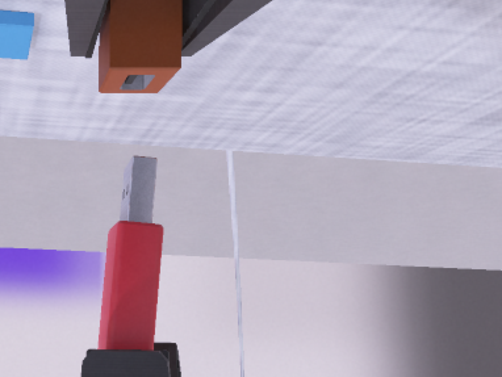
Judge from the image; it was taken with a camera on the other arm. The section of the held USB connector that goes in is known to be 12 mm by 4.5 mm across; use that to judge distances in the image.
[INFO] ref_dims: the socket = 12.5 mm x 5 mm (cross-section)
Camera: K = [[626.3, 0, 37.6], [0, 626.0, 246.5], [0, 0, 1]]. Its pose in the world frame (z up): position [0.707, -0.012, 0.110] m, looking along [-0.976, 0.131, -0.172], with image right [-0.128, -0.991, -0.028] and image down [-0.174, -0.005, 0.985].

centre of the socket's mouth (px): [136, 82]
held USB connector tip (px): [140, 163]
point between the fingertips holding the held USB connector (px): [134, 346]
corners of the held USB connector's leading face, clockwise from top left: [132, 155], [158, 157], [146, 170], [124, 168]
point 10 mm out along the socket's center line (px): [136, 135]
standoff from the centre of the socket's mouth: 15.5 mm
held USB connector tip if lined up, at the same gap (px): [136, 164]
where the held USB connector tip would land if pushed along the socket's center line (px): [140, 79]
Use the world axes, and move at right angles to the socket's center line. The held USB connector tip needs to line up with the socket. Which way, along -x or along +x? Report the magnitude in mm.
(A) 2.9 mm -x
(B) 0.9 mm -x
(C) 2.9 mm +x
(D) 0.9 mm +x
A
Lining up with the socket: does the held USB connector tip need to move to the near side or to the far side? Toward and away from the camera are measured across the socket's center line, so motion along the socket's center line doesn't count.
far side
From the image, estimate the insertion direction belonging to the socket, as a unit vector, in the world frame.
[0.21, 0.00, -0.98]
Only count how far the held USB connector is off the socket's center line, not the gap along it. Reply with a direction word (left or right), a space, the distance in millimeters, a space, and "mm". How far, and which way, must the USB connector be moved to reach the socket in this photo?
left 0.8 mm
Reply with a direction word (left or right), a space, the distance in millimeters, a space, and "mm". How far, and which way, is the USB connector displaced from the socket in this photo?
right 0.8 mm
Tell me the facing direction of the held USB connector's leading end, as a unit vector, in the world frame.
[0.09, -0.08, -0.99]
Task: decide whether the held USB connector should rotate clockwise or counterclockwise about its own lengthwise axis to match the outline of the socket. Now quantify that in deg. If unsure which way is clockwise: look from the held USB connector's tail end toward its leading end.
clockwise, 1°
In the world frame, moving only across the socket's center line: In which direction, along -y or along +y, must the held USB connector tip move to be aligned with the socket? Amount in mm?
+y, 0.7 mm
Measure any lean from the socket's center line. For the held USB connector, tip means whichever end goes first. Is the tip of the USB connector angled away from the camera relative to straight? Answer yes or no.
yes
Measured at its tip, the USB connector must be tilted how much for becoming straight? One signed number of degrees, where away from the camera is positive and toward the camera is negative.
-7°
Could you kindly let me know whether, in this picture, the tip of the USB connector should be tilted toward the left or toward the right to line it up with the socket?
The tip should be tilted toward the left.
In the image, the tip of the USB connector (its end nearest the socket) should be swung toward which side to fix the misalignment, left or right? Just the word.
left
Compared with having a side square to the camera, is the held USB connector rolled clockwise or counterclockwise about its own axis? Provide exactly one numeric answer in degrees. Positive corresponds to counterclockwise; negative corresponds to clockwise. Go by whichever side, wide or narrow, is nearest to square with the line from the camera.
-8
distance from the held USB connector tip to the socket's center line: 3.0 mm
